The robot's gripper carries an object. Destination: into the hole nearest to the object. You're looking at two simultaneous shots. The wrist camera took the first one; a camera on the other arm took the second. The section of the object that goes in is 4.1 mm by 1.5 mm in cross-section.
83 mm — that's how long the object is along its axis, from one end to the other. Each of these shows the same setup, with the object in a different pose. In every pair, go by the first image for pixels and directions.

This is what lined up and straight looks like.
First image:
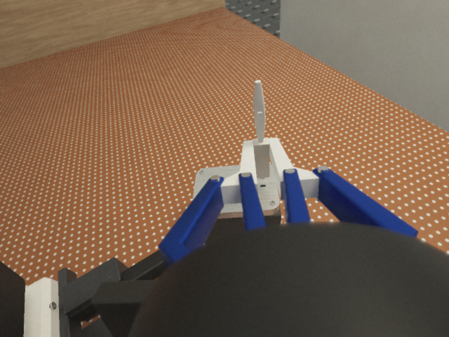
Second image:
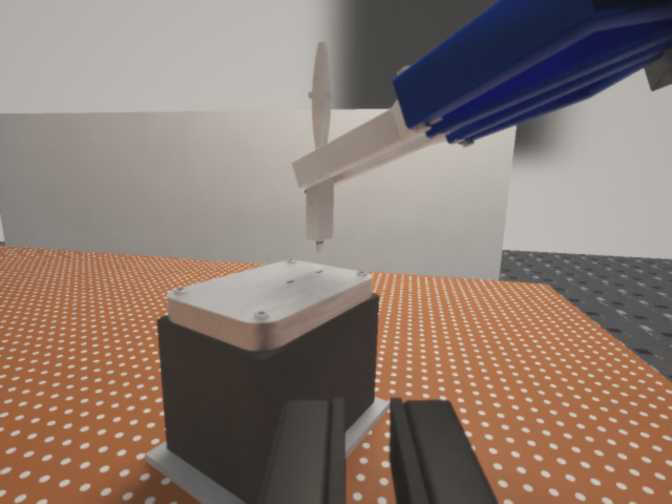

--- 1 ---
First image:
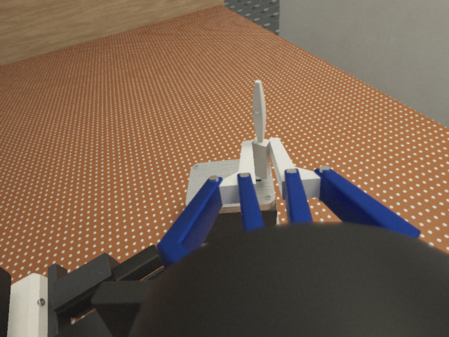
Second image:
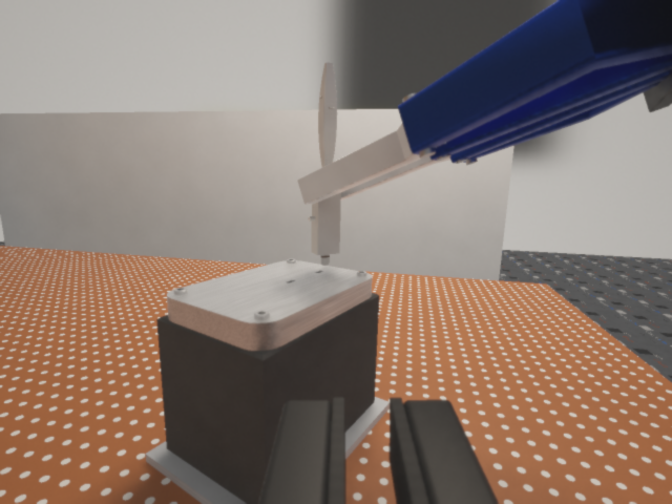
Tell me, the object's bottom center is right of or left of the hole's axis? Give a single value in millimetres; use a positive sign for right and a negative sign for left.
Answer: +3

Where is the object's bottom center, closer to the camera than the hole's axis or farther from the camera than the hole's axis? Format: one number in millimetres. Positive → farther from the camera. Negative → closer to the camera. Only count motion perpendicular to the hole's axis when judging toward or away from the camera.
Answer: -1

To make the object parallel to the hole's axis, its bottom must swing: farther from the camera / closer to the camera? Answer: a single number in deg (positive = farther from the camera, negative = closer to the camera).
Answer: 0

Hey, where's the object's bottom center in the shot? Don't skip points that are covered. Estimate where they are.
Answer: (262, 178)

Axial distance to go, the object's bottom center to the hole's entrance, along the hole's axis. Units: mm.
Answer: 2 mm

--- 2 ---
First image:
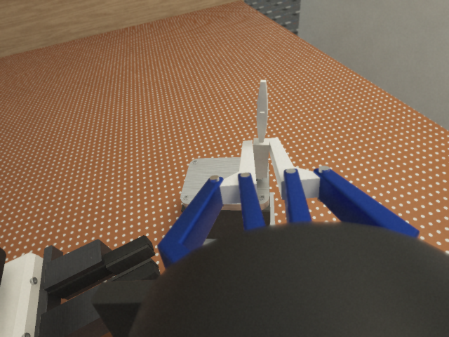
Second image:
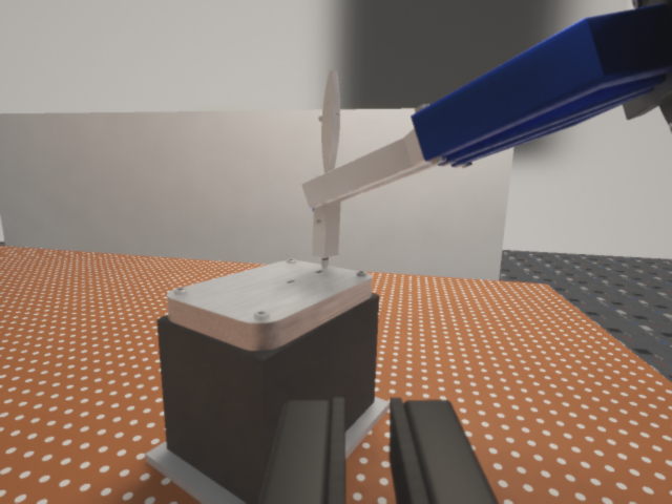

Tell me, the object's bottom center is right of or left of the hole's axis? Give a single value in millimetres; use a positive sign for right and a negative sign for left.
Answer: +5

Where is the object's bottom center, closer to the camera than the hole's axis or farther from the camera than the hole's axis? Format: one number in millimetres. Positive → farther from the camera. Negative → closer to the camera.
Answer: 0

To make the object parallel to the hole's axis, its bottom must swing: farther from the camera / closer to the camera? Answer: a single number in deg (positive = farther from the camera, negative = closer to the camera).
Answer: 0

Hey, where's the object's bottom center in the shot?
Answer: (260, 179)

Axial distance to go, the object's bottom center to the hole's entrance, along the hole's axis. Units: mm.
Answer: 1 mm

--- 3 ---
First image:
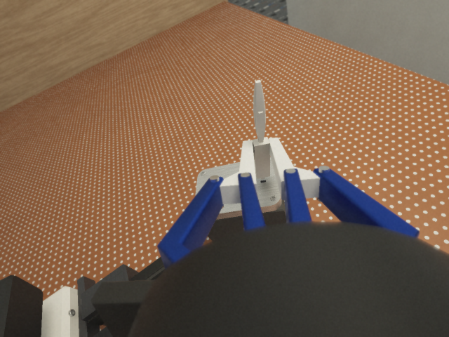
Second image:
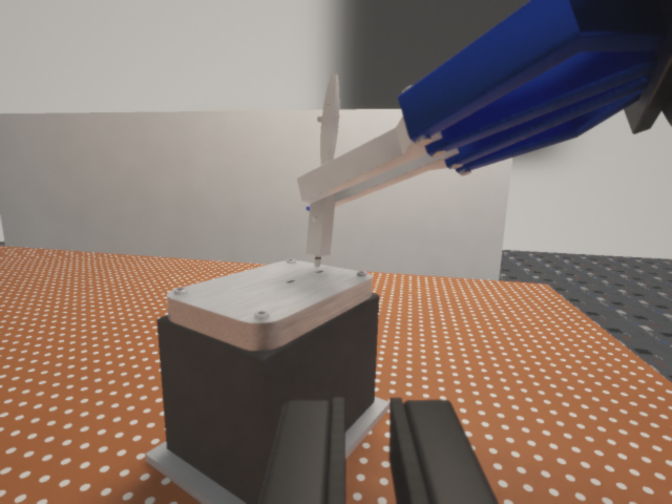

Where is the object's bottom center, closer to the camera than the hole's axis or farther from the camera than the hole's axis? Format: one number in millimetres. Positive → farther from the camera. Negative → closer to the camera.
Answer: +1

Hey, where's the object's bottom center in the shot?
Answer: (262, 178)

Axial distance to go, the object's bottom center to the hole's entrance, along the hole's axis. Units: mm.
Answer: 2 mm

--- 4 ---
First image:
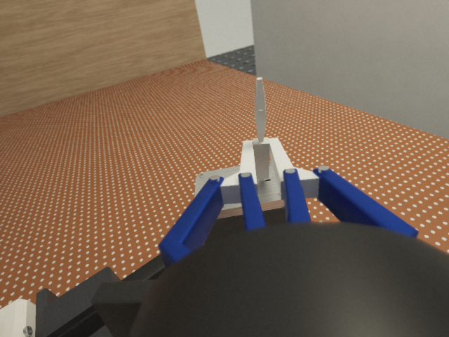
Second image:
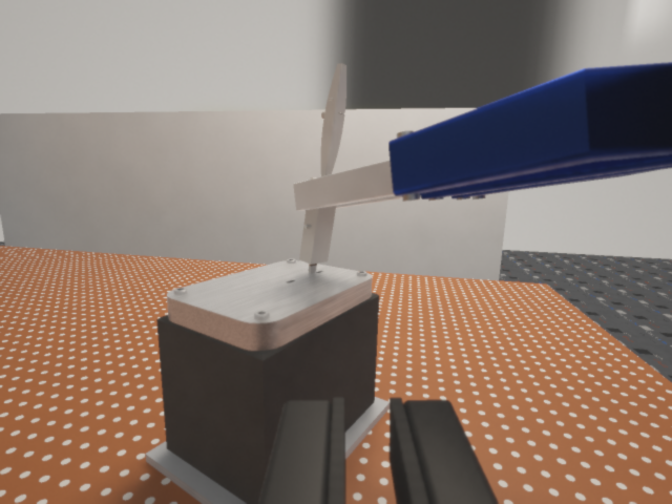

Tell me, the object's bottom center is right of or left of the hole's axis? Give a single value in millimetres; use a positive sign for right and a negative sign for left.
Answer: -5

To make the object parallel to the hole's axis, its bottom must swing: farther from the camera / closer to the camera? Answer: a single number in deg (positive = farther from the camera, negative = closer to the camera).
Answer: -8

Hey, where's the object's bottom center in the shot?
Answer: (261, 180)

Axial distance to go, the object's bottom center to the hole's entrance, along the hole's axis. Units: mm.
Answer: 0 mm
